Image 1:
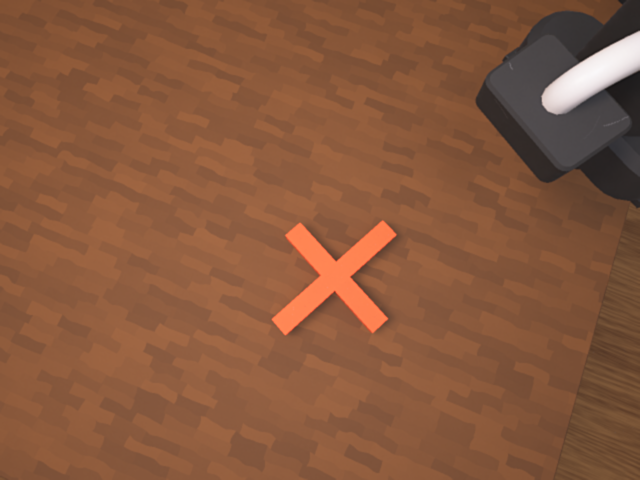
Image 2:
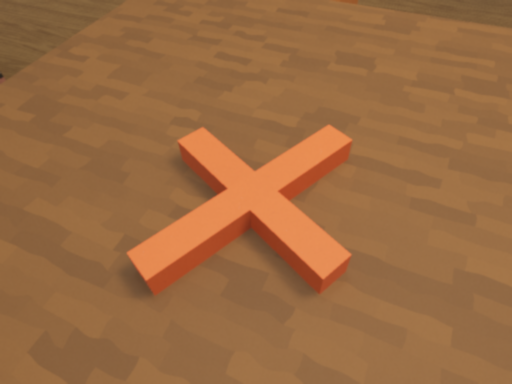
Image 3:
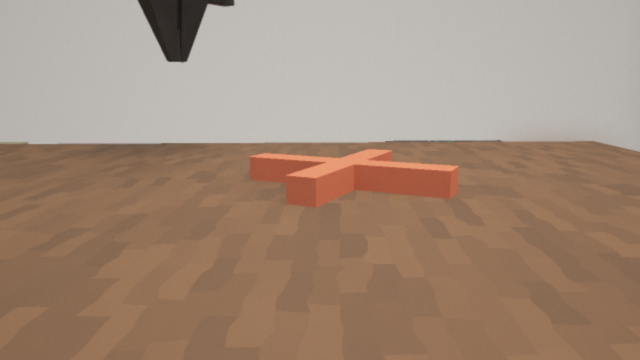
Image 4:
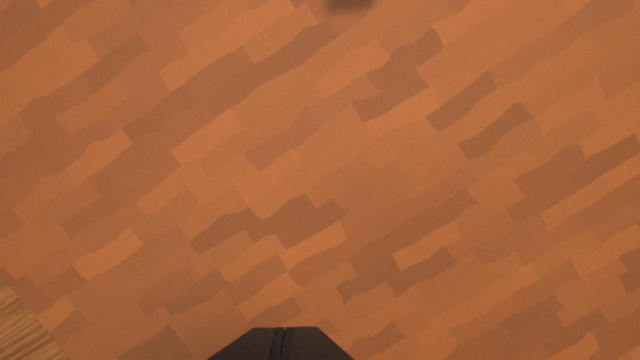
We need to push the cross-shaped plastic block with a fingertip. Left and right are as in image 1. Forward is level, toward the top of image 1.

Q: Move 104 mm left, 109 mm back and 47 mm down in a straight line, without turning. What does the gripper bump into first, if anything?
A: Nothing
